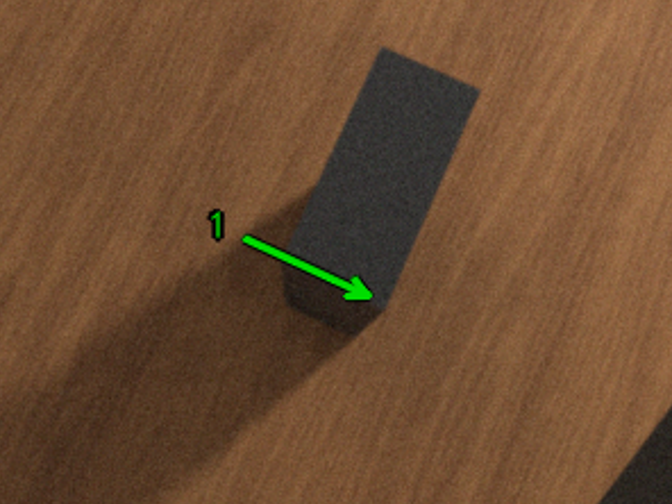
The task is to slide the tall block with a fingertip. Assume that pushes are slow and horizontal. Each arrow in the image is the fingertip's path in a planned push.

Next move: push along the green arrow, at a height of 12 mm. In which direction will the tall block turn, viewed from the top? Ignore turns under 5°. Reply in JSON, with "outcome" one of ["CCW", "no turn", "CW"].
{"outcome": "CCW"}
